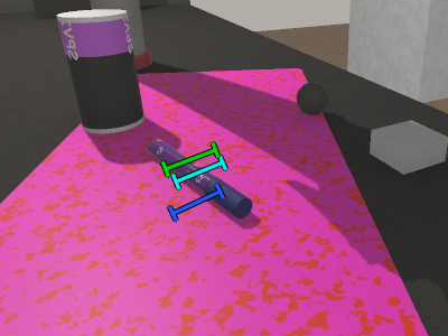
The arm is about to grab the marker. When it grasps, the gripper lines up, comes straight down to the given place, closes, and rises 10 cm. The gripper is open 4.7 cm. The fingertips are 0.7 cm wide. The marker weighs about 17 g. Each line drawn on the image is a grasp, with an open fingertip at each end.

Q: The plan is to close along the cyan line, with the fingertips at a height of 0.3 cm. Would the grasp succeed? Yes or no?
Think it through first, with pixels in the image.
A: Open fingertips: [176, 181] and [222, 162]
Way in: clear.
The fingers overlap it by 1.3 cm from their tips.
Width at the pads: 1.5 cm
Once gripped, the pads press on it head-on.
Weight: about 17 g
Center of mass: [193, 173], 0.7 cm horizontally from the middle of where it's gripped
The pads can hold that.
Answer: Yes
